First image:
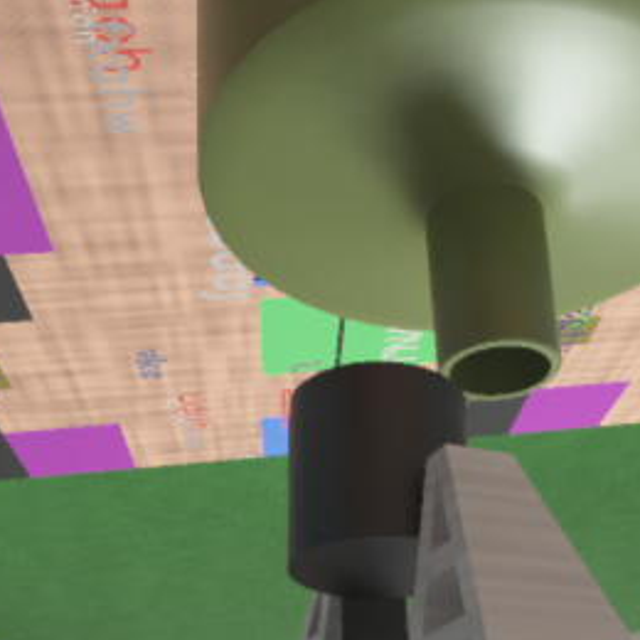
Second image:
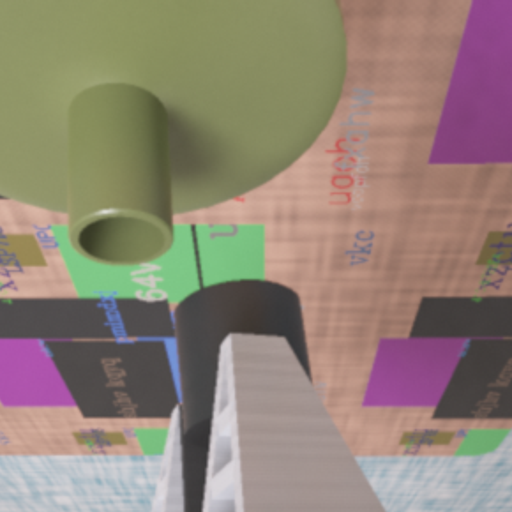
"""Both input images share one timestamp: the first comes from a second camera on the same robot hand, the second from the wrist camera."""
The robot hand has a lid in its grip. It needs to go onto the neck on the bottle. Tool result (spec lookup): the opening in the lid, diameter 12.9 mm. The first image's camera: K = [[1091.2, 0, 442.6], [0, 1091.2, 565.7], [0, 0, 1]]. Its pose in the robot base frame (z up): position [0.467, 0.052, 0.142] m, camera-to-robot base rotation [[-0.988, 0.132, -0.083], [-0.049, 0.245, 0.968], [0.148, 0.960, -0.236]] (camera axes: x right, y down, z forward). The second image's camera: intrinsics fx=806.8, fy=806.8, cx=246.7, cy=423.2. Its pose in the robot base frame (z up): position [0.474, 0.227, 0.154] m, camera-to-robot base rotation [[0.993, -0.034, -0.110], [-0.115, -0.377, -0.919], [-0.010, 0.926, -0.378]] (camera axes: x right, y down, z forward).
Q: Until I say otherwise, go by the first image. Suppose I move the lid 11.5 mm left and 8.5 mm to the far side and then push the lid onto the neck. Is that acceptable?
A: Not yet. That move goes the wrong way. Swing the lid's rear end 2° right, pivoting on its leading end. Move the lid 11.5 mm right and 8.5 mm to the far side. Then guide it straight on.

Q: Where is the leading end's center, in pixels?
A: (377,404)

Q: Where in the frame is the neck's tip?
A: (500,371)

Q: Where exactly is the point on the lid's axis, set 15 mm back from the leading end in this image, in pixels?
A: (381,563)

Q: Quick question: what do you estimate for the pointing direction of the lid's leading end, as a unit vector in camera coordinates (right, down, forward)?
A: [-0.04, -0.94, 0.34]

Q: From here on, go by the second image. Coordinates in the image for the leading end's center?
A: (236,308)

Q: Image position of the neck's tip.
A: (121,240)

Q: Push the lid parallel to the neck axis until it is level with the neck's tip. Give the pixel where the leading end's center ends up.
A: (233,260)

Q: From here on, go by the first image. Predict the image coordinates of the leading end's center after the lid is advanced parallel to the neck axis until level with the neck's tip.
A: (373,337)
